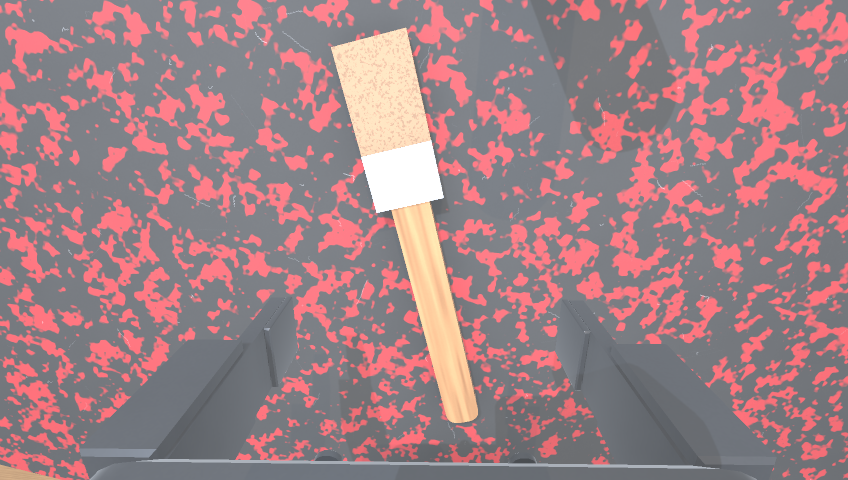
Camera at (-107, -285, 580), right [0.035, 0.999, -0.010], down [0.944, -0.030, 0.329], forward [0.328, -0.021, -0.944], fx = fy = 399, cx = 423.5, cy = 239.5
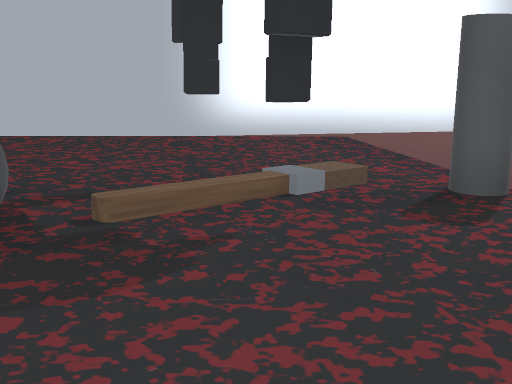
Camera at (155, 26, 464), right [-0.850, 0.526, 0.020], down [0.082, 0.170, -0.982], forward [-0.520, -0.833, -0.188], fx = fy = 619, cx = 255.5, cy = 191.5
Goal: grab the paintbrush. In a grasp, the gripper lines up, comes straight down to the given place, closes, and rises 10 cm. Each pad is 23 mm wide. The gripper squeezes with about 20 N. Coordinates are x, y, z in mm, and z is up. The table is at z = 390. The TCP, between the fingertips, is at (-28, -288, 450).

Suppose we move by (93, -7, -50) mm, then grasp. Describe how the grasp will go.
It's held firmly, and lifts cleanly.
